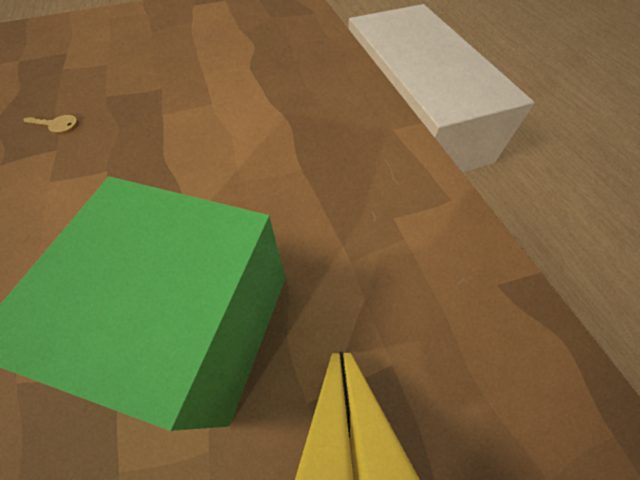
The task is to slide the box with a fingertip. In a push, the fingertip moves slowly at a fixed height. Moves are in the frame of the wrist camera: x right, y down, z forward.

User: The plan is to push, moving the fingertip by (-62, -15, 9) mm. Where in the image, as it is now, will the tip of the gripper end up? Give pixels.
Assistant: (223, 327)

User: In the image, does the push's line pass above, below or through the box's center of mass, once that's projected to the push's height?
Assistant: Through it

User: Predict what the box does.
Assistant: It slides along with almost no turn.

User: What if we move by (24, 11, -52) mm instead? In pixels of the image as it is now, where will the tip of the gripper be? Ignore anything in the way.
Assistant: (424, 459)

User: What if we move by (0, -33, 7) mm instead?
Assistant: (340, 294)

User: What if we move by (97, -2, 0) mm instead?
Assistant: (534, 358)
